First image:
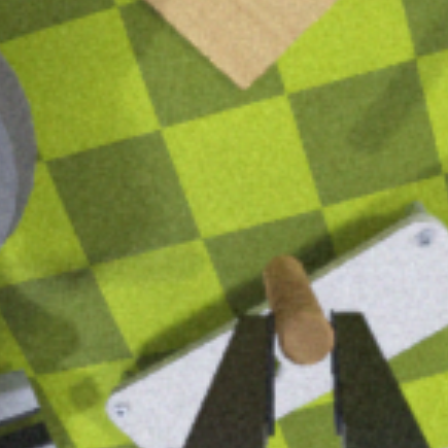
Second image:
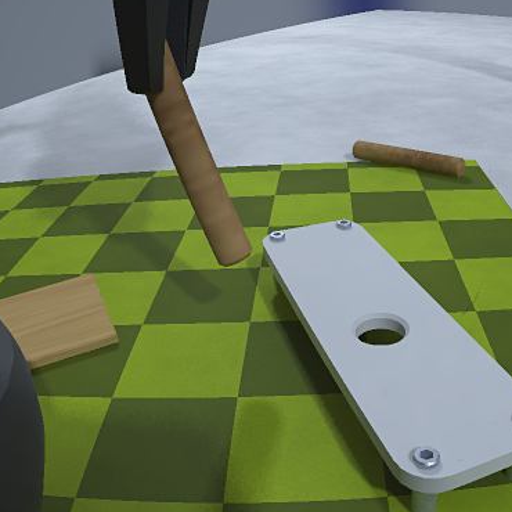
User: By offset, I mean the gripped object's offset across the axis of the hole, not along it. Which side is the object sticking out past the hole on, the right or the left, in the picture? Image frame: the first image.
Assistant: right
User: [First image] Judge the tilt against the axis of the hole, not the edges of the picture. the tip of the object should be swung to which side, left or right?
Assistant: right
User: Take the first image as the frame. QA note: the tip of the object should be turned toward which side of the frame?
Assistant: Right
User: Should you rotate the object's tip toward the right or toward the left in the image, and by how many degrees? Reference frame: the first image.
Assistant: Toward the right, 3°
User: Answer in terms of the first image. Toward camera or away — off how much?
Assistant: 40 mm toward the camera.
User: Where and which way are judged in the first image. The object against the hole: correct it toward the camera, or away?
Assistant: away
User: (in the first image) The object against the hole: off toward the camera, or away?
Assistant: toward the camera
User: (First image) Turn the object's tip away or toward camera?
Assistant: toward
